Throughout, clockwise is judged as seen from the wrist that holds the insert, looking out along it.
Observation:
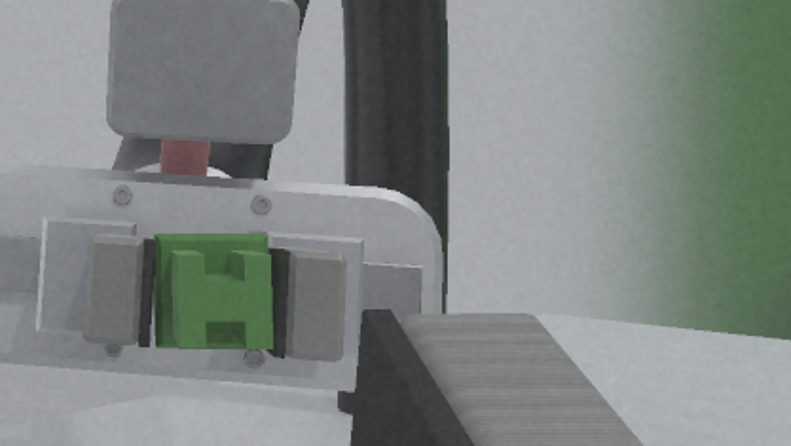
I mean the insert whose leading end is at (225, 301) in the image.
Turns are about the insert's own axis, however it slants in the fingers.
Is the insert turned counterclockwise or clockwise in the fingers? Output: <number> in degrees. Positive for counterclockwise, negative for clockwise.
-4
